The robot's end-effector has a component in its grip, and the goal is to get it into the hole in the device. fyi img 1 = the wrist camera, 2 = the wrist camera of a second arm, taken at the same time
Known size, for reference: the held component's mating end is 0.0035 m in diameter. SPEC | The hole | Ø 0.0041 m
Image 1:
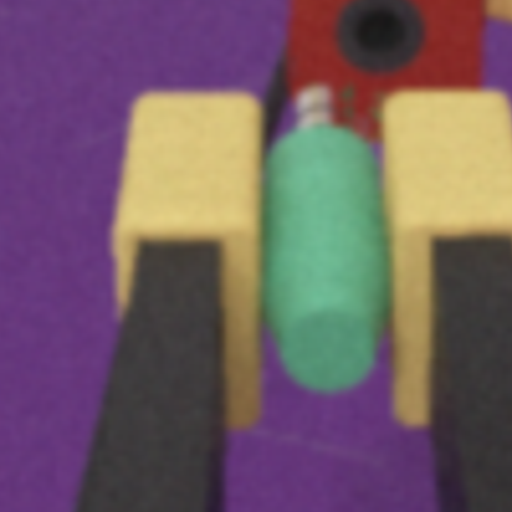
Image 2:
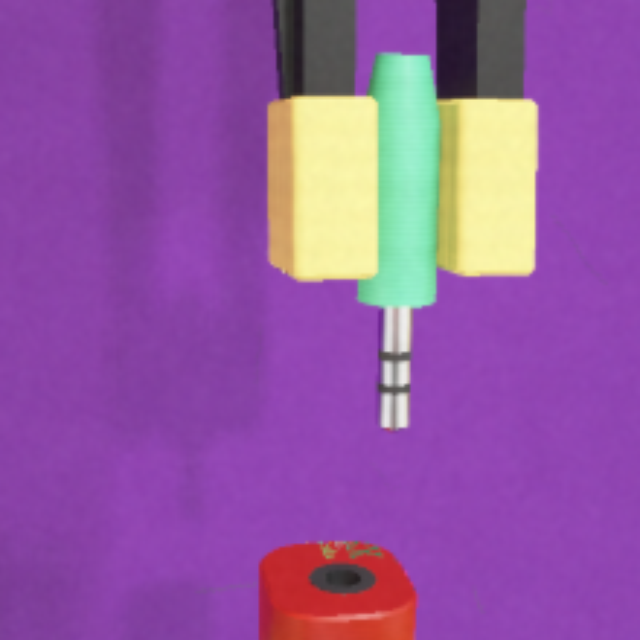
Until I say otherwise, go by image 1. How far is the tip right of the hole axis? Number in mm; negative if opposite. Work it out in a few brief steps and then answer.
Tip at (319, 106), hole at (380, 31)
Gap along the axis ≈ 17.3 mm
Pushed straight in, it lands at (320, 35)
Its miss has a component of 60.2 px left
Scale that way ≈ 12.21 px/mm
Offset = 60.2 / 12.21 = 4.9 mm
Answer: -4.9
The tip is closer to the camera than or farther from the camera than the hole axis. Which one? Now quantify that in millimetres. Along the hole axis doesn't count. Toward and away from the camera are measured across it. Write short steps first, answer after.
Image 1: tip at (319, 106), hole at (380, 31)
Image 2: tip at (392, 427), hole at (342, 578)
Let g be the gap along the axis, d the offset away from image 1's camera, and s the offset to the right in image 1
s ≈ -4.9 mm
In image 1 it looks 5.2 mm out along the axis: 0.3 g + 0.95 d + 0.05 s = 5.2
In image 2 it looks 16.1 mm out along the axis: 0.89 g + 0.44 d - 0.13 s = 16.1
Solving: g = 17.2 mm, d = 0.3 mm
Answer: 0.3 mm farther
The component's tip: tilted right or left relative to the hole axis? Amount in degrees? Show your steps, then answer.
Tip at (319, 106)
30 mm back along its center line: (325, 283)
If it were straight, that would be at (318, 271)
The difference has a component of 7.1 px right
At about 16.55 px/mm, that's 7.1 / 16.55 = 0.4 mm
Its tail end leans asin(0.4 / 30) = 1° that way, so its tip points left
Answer: 1° left
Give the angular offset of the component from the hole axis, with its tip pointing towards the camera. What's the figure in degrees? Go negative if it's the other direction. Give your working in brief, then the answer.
If it were straight, the component would be seen about 20° from end-on
It's seen about 21° from end-on
Its tail end leans 21 - 20 = 1° farther from the camera, so its tip points closer to the camera
Answer: 1
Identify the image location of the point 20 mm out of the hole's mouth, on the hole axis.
(387, 114)
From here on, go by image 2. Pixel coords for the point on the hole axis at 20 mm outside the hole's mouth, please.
(349, 407)
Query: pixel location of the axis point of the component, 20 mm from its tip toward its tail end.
(397, 241)
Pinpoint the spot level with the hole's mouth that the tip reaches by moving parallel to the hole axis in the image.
(384, 573)
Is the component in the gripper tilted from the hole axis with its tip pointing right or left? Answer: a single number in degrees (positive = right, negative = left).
1
